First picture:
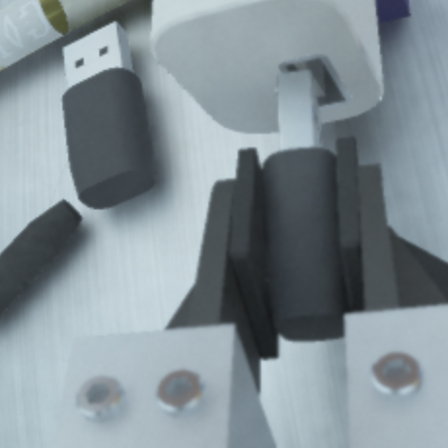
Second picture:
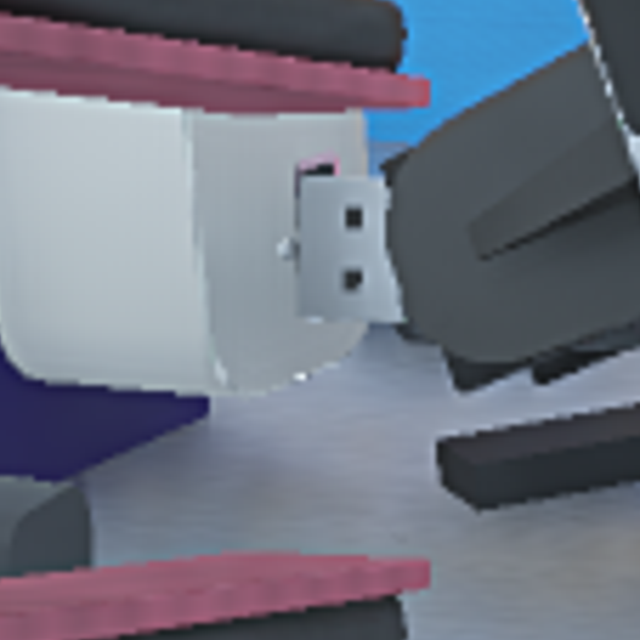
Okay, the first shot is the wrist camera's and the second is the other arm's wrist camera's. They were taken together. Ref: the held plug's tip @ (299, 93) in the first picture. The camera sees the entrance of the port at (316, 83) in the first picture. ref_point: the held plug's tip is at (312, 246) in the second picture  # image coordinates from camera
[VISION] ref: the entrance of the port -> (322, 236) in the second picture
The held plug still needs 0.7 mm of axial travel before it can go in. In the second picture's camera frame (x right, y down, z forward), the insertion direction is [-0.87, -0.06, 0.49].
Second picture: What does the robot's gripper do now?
Twist the held plug 12° counterclockwise, as seen from its rear end. Move the held plug 1 mm up in the image and 3 mm away from the camera. Then push it straight in.
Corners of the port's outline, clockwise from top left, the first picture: (284, 65), (320, 57), (346, 100), (313, 107)
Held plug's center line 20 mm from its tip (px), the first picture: (307, 227)
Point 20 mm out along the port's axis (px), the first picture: (325, 218)
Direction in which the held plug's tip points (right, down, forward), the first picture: [-0.09, -0.95, 0.30]
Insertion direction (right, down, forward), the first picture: [-0.08, -0.95, 0.29]
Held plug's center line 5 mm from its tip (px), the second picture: (360, 248)
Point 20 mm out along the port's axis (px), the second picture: (521, 246)
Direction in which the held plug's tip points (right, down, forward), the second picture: [-0.87, -0.06, 0.49]
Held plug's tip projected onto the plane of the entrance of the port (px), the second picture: (305, 246)
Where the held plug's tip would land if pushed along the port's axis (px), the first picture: (298, 88)
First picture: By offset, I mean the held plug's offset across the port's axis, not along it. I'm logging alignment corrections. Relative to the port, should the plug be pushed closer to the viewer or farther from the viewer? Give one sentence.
It should be pushed closer to the viewer.
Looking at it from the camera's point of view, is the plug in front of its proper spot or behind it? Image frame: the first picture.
behind
